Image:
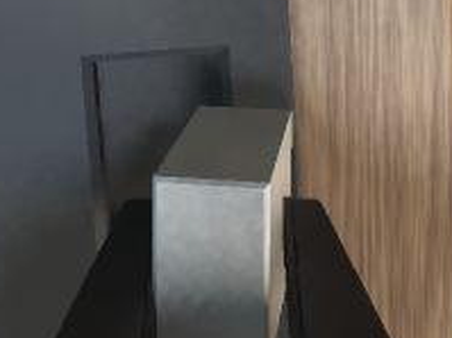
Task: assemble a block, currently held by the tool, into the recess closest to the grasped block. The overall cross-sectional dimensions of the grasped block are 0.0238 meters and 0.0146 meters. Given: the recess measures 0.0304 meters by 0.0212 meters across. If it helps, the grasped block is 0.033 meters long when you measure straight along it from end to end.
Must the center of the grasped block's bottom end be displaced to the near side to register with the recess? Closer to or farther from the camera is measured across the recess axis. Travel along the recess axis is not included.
Yes
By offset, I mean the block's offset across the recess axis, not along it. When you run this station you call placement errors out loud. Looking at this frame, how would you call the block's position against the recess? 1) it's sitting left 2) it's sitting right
2
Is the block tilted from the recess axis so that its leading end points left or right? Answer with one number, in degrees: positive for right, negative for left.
9
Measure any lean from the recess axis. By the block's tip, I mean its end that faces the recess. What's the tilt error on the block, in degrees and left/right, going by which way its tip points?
9° right
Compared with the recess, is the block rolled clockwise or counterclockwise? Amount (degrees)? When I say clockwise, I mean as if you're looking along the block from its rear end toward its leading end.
4° clockwise
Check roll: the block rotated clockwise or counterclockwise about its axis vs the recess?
Clockwise
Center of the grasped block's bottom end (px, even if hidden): (245, 180)
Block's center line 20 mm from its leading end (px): (225, 233)
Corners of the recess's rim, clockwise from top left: (90, 64), (219, 55), (233, 233), (106, 243)
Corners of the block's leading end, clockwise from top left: (203, 108), (288, 112), (287, 254), (203, 248)
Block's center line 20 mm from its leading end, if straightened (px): (249, 239)
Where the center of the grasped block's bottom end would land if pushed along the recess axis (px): (244, 166)
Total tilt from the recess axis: 9°
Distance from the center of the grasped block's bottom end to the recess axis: 14 mm
